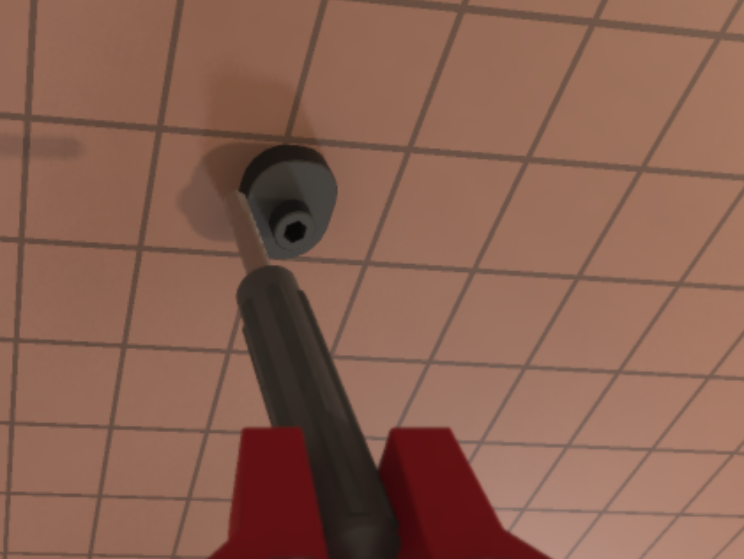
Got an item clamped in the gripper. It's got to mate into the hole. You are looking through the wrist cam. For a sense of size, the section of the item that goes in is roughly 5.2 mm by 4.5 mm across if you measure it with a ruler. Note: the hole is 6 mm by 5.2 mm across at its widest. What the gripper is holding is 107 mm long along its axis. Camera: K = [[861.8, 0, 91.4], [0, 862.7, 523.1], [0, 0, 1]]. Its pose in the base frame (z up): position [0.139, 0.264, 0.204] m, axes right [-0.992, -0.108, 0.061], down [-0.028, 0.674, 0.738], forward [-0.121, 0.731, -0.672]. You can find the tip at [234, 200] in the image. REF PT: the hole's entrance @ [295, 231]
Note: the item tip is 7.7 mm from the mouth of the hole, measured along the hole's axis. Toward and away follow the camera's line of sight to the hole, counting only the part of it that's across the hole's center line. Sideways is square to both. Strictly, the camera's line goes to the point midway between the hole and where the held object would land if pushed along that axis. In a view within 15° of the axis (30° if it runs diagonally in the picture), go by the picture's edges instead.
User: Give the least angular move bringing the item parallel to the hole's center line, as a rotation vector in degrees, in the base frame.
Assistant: [0, 0, 0]
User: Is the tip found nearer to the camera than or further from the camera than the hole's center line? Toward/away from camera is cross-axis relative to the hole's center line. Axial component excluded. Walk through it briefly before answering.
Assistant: Tip at [234, 200], hole at [295, 231]
Gap along the axis ≈ 7.7 mm
Pushed straight in, it lands at [228, 183]
Its miss has a component of 72.6 px nearer to the camera
Scale that way ≈ 3.76 px/mm
Offset = 72.6 / 3.76 = 19.3 mm
So: nearer
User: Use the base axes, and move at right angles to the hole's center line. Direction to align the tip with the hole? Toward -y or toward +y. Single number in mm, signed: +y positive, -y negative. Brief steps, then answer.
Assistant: Move to the right ≈ 10.0 mm, along [-0.83, -0.55, 0.00]
Move further from the camera ≈ 19.3 mm, along [-0.55, 0.83, 0.00]
y: 10.0 × -0.55 + 19.3 × 0.83 = 10.5 mm
So: 10.5
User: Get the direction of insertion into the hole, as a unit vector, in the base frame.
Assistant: [0.00, 0.00, -1.00]
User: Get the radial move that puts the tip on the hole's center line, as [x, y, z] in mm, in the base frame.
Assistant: [-19.0, 10.6, 0.0]
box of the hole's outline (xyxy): [283, 221, 306, 242]
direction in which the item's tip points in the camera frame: [-0.06, -0.74, 0.67]
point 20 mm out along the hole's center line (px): [314, 277]
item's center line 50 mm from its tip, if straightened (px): [280, 331]
